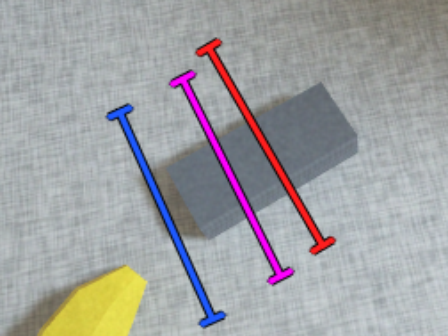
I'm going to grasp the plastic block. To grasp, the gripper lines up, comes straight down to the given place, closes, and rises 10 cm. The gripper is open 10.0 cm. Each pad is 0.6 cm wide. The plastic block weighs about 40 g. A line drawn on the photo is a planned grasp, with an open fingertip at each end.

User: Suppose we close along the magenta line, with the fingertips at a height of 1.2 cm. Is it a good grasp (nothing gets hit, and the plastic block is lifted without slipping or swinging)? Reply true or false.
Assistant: true
